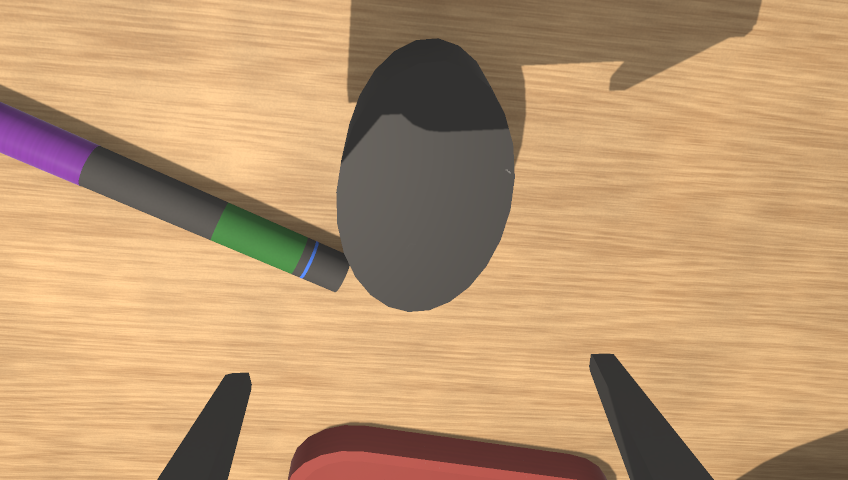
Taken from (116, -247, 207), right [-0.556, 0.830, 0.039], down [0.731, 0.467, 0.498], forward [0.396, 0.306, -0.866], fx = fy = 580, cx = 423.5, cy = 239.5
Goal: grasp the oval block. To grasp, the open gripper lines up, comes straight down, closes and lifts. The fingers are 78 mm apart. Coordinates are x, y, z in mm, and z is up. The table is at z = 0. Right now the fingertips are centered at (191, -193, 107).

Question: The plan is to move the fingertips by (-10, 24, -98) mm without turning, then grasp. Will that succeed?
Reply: No.
